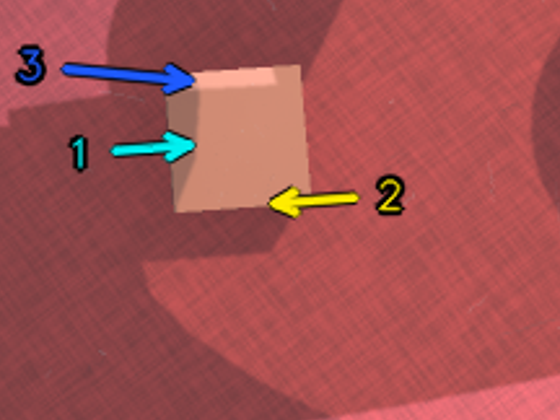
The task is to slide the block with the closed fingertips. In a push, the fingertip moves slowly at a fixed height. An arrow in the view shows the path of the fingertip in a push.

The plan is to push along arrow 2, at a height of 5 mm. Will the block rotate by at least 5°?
Yes
